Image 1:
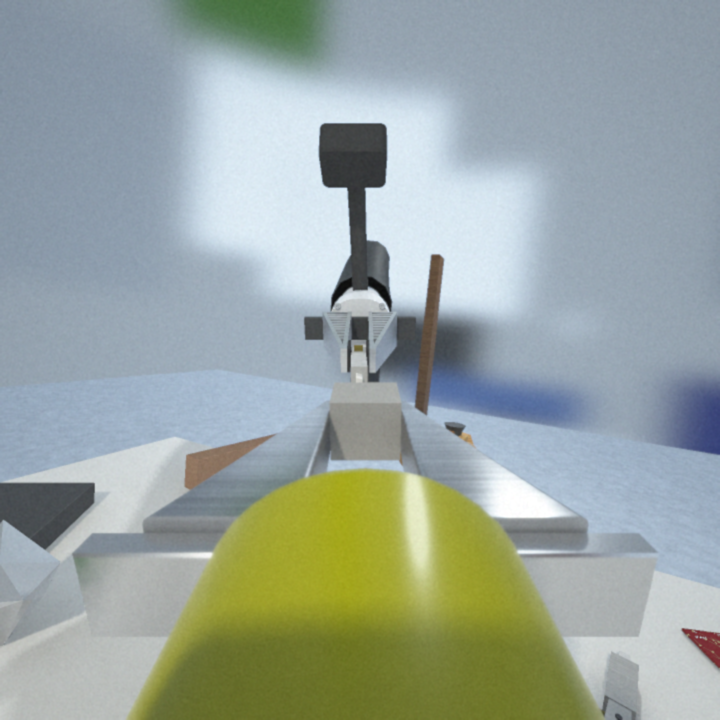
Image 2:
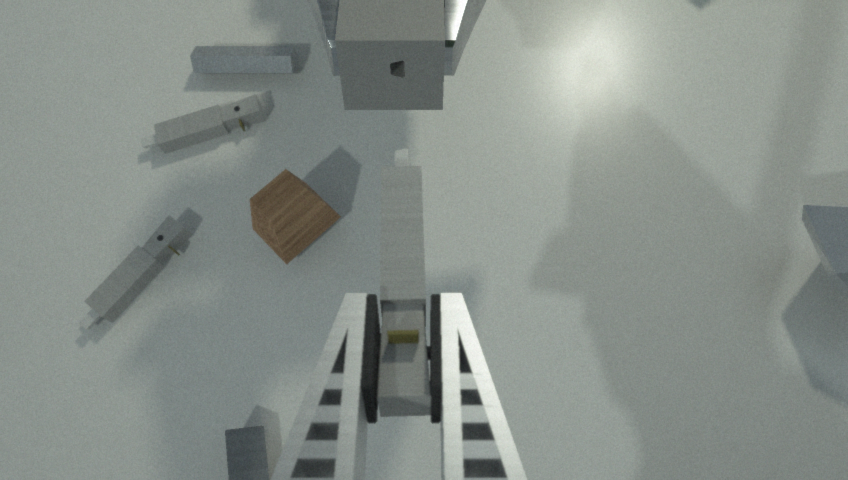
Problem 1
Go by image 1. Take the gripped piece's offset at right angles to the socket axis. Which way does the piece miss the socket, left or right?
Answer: left
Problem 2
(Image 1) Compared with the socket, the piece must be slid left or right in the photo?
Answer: Right
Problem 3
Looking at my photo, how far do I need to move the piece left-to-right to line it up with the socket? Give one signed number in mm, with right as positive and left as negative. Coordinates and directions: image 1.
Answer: +1.5 mm
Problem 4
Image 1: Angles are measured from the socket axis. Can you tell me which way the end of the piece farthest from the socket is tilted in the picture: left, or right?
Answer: Left
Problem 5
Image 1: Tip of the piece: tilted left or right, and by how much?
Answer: Right by 2°
